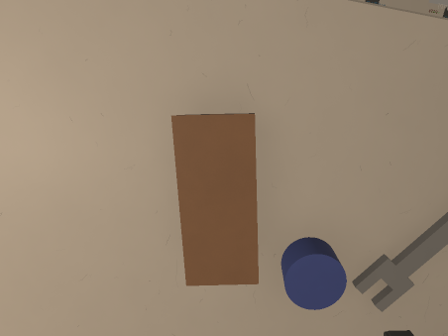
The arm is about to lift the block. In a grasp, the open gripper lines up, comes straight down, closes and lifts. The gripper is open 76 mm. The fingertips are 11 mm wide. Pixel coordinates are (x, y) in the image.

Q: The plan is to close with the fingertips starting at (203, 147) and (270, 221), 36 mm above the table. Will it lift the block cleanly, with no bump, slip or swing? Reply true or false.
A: false
